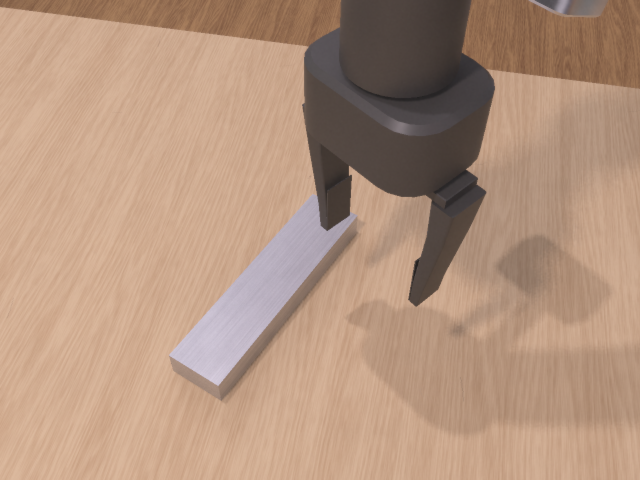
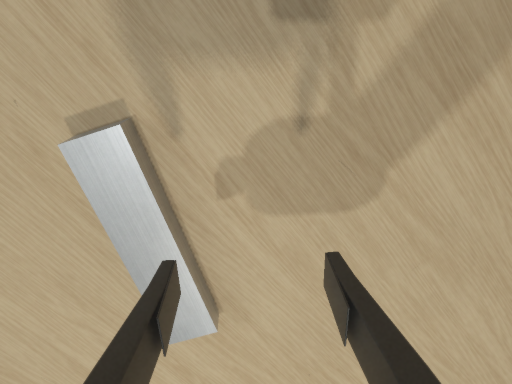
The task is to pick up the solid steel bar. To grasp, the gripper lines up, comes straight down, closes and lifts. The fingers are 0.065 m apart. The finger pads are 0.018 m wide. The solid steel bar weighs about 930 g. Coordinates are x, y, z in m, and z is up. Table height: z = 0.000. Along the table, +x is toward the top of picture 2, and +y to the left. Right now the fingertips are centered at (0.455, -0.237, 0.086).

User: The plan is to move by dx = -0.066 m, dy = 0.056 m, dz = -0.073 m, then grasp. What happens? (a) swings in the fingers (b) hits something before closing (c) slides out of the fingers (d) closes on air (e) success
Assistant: a

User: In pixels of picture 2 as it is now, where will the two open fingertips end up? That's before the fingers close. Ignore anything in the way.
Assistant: (124, 290) and (215, 285)

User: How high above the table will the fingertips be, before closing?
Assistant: 0.013 m

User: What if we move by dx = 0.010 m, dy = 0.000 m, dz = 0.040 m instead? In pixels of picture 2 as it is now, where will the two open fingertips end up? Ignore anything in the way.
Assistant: (155, 329) and (353, 318)

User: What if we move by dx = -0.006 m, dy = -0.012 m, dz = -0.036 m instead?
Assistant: (212, 244) and (329, 238)

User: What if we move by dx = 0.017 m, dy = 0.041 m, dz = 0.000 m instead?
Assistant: (77, 245) and (232, 237)

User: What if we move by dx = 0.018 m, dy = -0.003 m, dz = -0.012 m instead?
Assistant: (186, 227) and (327, 220)

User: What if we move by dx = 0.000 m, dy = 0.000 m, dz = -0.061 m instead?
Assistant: (195, 214) and (301, 209)

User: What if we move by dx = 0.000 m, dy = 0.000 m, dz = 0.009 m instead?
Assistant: (175, 290) and (328, 282)

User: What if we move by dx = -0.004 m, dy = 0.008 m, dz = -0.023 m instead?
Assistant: (171, 256) and (298, 250)
